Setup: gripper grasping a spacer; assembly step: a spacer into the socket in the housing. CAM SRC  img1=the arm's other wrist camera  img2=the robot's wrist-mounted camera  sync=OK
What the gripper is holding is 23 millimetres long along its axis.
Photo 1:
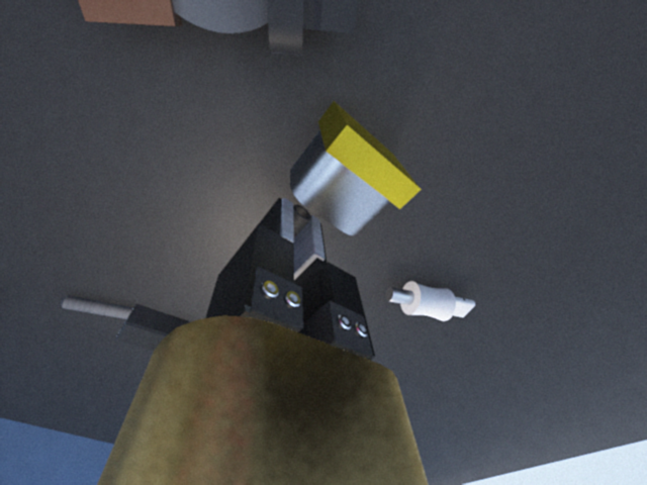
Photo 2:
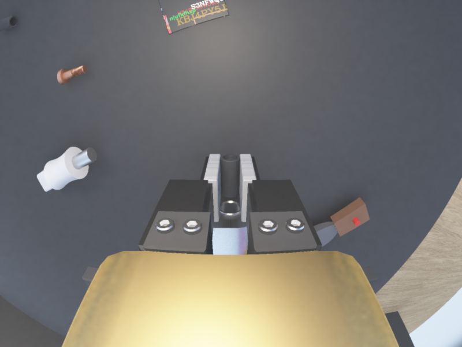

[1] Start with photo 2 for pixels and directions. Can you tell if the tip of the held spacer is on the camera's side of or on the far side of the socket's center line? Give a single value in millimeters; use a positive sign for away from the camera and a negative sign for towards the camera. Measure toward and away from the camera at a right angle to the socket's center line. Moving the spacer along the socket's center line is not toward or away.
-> 0.0
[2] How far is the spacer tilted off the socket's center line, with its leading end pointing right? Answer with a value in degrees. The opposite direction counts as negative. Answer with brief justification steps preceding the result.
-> Leading end at (230, 192)
20 mm back along its center line: (230, 162)
If it were straight, that would be at (230, 162)
The difference has a component of 0.0 px right
At about 1.75 px/mm, that's 0.0 / 1.75 = 0.0 mm
Its rear end leans asin(0.0 / 20) = 0° that way
=> 0
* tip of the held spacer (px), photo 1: (302, 212)
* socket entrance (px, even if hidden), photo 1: (315, 197)
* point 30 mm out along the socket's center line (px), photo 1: (281, 236)
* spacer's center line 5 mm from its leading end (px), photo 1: (297, 218)
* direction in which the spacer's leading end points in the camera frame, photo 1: [0.63, -0.65, -0.44]
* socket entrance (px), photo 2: (230, 206)
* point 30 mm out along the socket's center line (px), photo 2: (230, 163)
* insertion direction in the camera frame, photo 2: [0.00, 0.90, 0.44]
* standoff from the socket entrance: 10.6 mm
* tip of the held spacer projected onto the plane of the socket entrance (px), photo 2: (230, 206)
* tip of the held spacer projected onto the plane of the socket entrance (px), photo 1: (315, 197)
